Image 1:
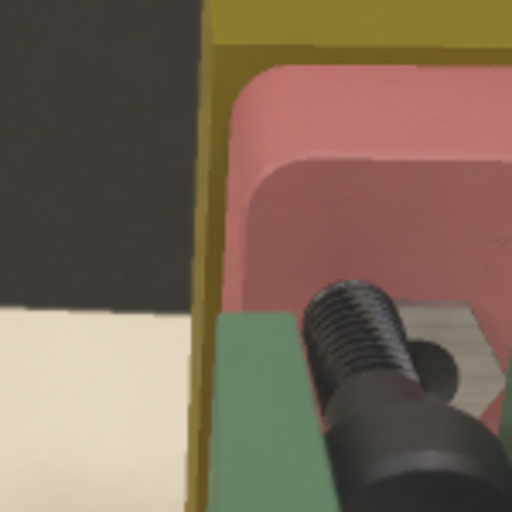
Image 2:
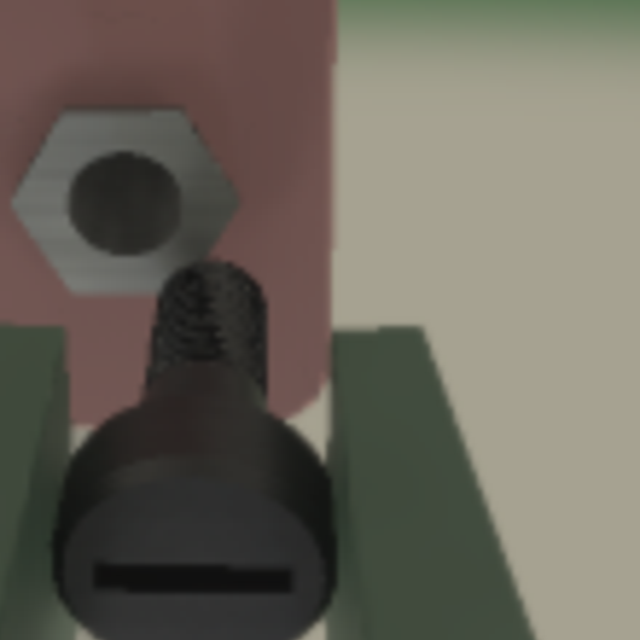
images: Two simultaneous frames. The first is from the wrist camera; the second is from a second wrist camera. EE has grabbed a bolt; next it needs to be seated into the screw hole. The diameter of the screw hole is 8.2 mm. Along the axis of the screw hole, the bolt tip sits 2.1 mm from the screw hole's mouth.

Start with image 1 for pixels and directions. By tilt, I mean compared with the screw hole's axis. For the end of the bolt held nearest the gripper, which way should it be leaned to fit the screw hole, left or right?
left

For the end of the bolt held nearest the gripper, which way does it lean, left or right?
right

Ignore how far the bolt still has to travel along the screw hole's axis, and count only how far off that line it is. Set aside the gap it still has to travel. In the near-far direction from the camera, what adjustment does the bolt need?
Move it farther from the camera.

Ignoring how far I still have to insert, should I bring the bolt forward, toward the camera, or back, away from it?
I should bring it back.
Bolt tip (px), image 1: [348, 320]
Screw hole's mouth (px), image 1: [410, 381]
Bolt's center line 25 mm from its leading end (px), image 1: [403, 502]
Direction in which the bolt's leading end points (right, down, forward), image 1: [-0.03, -0.54, 0.84]
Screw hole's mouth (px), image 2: [125, 205]
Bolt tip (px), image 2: [211, 305]
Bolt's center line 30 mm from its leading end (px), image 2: [193, 569]
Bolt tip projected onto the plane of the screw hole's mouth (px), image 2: [211, 291]
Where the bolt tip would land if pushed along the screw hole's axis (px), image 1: [346, 307]
